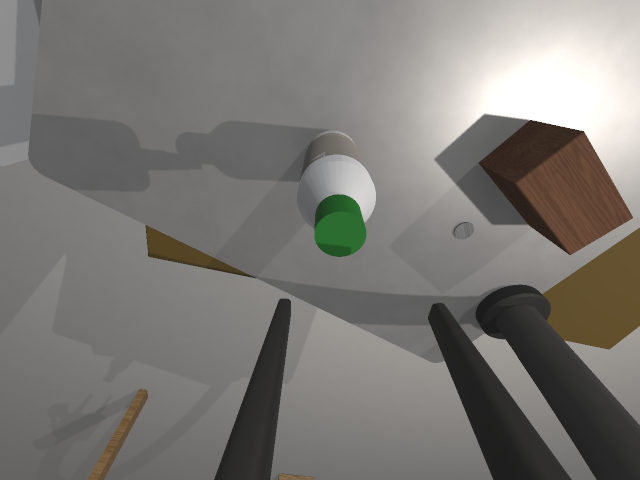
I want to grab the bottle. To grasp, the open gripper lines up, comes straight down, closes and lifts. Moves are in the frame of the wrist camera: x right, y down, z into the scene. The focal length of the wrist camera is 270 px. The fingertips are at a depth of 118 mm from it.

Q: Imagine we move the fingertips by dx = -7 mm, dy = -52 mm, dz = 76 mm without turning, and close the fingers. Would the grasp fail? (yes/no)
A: no

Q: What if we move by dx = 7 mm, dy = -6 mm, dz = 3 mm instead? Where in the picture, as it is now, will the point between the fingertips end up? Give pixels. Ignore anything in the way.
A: (374, 293)

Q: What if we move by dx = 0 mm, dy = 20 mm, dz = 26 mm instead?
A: (353, 334)

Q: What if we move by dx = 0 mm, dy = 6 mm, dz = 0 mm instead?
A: (360, 321)

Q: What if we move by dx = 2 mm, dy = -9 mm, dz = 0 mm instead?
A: (364, 288)

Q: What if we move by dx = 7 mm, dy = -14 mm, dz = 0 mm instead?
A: (377, 276)

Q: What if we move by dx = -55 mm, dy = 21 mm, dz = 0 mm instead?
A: (234, 358)

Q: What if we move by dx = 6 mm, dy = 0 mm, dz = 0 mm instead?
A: (374, 309)

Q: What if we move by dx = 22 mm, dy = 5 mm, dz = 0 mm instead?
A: (410, 320)
